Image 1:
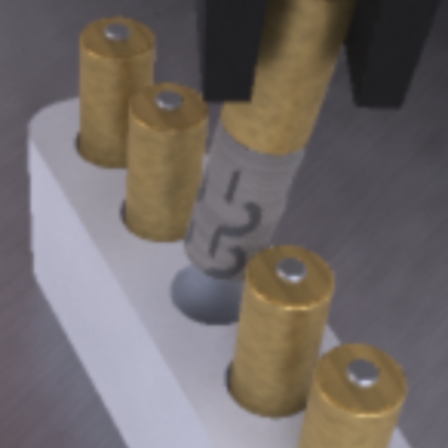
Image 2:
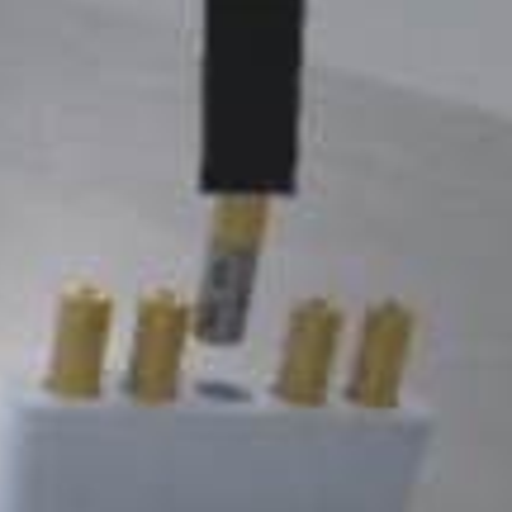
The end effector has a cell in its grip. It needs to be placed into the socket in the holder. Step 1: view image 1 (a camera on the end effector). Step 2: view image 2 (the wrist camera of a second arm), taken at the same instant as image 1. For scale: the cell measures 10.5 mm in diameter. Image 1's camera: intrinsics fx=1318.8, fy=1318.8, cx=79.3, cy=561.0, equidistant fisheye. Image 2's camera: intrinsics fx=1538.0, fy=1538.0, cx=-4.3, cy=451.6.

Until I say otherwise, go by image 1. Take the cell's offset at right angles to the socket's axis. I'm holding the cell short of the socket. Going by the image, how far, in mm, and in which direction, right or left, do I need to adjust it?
1 mm, left
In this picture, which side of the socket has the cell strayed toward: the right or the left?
It has strayed toward the right.
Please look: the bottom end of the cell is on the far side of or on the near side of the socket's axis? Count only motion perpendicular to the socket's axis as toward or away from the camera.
Near side
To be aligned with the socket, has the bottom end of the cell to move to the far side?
Yes
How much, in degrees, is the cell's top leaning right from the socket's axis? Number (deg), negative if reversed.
8
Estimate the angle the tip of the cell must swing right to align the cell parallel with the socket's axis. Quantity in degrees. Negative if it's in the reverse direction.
8
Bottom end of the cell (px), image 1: (223, 252)
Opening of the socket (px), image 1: (214, 292)
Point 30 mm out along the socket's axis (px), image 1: (233, 123)
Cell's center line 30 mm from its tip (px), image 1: (282, 70)
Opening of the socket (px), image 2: (225, 392)
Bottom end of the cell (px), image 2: (217, 335)
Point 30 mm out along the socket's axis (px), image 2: (253, 253)
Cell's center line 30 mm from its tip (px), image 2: (243, 198)
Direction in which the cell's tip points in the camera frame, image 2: [-0.09, 0.85, 0.52]
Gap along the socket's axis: 12 mm
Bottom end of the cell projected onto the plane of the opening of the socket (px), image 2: (206, 389)
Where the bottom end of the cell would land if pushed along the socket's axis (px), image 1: (216, 314)
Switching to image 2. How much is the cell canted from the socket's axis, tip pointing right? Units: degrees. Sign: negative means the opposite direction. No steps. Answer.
0
